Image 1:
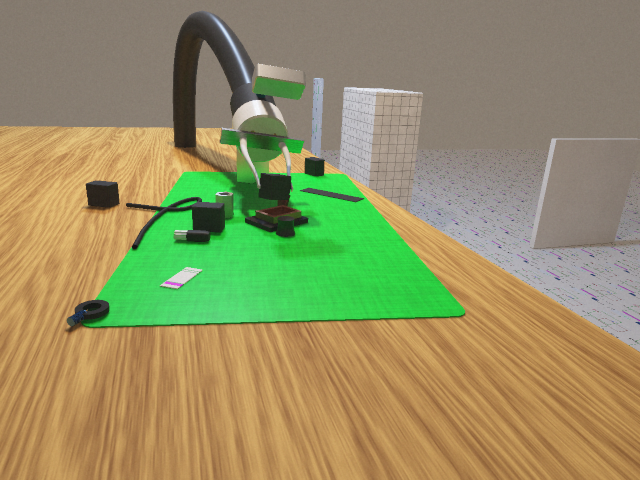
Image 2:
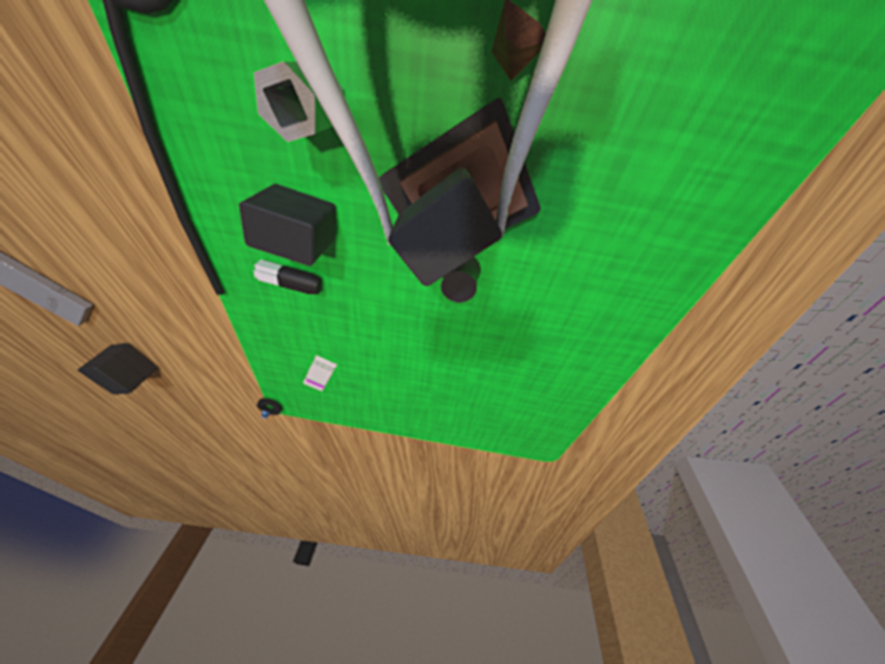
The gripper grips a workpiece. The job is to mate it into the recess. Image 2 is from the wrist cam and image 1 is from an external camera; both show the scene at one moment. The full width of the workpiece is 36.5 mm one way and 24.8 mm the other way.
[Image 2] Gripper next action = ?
Tilt the workpiece's tail end 5.3° left and 8.8° away from the camera, pivoting on its leading end. Turn it 5.1° clockwise, as seen from its tail end. Move the workpiece 6.5 mm right and 5.6 mm toward the camera. Then push it straight in.
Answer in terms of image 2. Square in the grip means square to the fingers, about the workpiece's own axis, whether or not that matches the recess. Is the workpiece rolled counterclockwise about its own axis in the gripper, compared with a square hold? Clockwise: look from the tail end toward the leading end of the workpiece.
Yes
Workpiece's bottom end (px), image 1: (273, 198)
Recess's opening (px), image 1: (278, 210)
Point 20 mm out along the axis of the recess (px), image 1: (278, 196)
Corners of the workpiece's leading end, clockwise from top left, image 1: (258, 197), (276, 197), (288, 200), (270, 200)
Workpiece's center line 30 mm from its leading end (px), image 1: (276, 176)
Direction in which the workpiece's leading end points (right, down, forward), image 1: [-0.13, 0.97, 0.18]
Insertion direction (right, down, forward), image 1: [-0.04, 0.94, 0.34]
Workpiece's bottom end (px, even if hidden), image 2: (443, 216)
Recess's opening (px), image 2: (463, 194)
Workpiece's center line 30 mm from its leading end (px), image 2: (444, 236)
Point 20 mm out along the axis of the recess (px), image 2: (460, 209)
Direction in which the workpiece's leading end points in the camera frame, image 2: [-0.01, -0.56, 0.83]
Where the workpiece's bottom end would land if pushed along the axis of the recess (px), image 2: (448, 202)
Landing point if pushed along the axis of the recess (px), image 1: (273, 212)
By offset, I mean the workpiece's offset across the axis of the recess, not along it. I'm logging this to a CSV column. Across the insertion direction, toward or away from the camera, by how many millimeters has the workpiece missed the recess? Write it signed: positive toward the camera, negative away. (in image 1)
5.4
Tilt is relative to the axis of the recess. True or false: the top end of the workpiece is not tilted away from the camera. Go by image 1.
False
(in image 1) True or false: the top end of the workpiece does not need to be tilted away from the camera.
True
